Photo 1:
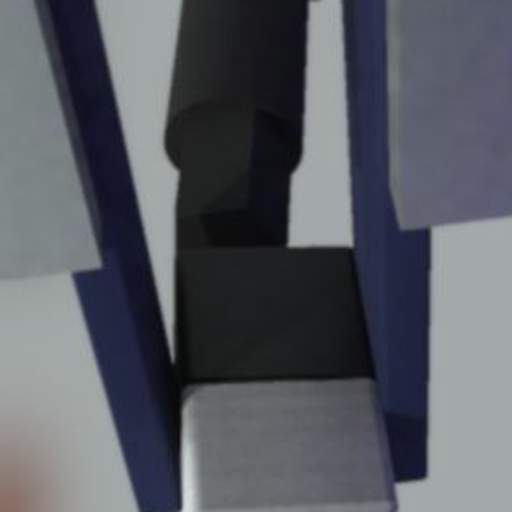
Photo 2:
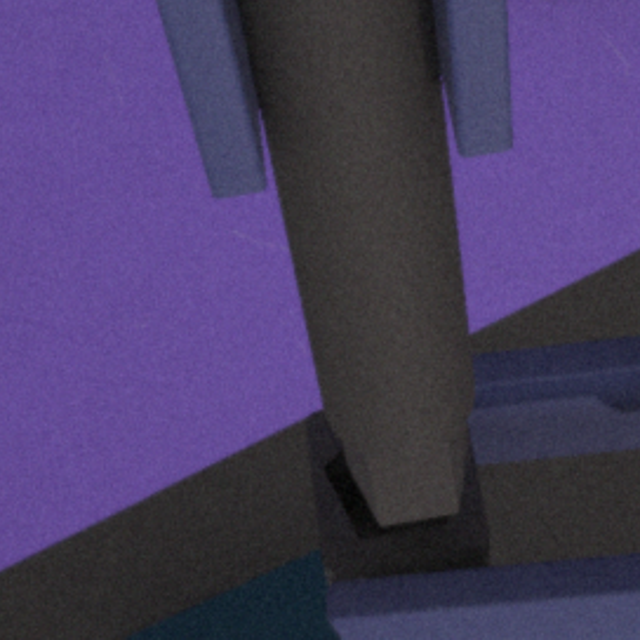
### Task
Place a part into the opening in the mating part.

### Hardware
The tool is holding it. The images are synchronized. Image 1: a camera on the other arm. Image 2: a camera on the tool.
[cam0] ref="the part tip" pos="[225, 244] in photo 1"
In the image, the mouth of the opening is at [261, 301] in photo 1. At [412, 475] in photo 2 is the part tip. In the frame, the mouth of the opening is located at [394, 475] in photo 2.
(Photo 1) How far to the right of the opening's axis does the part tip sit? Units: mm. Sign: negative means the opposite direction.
-3.6
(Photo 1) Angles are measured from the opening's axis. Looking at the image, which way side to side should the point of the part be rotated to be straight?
Right
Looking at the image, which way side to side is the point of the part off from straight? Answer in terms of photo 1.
Left
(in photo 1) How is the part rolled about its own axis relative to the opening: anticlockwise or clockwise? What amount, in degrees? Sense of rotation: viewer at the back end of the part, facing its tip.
0 degrees
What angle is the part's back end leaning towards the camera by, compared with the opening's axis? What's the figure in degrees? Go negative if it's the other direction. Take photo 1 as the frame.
-1
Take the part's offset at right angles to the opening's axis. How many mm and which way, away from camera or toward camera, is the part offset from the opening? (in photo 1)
2.5 mm toward the camera.
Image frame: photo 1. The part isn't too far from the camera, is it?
No, it isn't.
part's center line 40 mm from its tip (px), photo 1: [243, 26]
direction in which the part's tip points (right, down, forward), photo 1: [-0.02, 0.81, -0.58]
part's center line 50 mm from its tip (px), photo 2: [364, 177]
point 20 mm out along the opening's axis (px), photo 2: [379, 394]
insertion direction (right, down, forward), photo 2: [0.08, 0.67, 0.74]
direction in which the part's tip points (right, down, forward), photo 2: [0.10, 0.76, 0.64]
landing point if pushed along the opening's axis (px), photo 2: [416, 502]
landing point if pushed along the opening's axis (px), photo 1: [229, 291]
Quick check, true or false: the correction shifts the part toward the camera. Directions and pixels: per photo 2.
False
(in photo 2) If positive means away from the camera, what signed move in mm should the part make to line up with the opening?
+3.9 mm
